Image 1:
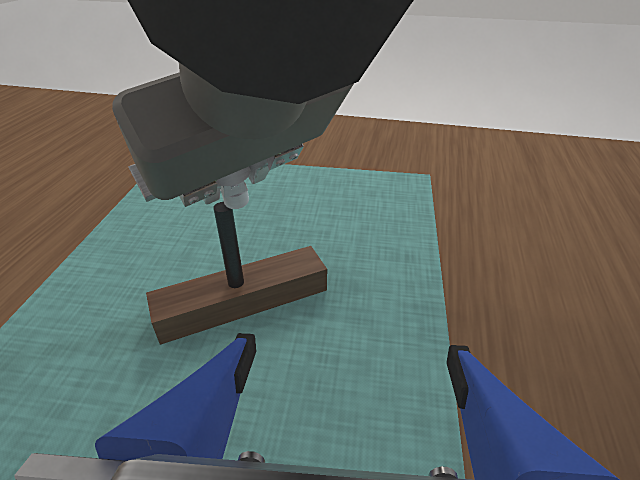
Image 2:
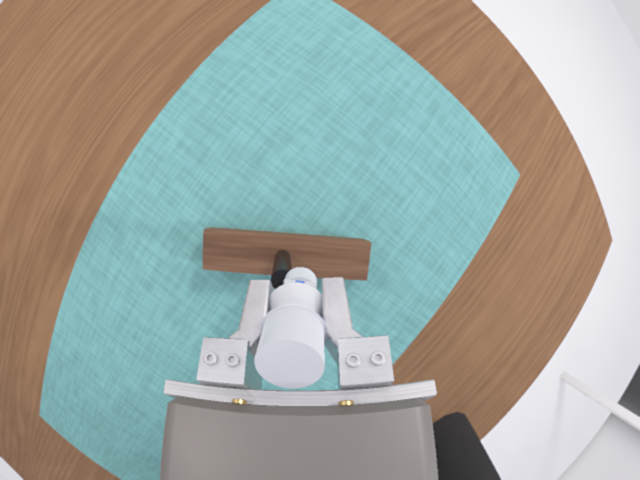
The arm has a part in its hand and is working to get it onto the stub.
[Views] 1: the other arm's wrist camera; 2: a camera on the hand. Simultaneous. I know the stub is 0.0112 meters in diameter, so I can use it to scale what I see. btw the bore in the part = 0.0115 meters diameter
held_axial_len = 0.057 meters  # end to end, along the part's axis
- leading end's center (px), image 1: (236, 200)
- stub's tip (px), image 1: (222, 206)
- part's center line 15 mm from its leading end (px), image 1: (232, 182)
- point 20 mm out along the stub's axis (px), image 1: (217, 177)
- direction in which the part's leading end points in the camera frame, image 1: [0.01, 0.59, 0.80]
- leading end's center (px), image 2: (300, 281)
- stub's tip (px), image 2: (282, 280)
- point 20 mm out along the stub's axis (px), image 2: (281, 293)
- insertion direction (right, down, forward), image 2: [-0.12, -0.11, 0.99]
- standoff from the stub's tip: 1.9 mm
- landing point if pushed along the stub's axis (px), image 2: (300, 280)
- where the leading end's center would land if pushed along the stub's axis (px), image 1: (236, 202)

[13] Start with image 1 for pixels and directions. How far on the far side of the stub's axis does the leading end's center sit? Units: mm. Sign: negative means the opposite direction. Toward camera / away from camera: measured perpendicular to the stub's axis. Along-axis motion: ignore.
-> 2.3

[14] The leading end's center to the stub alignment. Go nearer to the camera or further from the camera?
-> nearer

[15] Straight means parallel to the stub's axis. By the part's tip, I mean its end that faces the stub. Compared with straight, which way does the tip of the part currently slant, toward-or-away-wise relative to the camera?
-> Away from the camera

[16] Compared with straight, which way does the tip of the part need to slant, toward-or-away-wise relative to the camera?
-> Toward the camera

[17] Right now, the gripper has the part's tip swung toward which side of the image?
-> Right

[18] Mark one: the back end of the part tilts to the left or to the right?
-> left
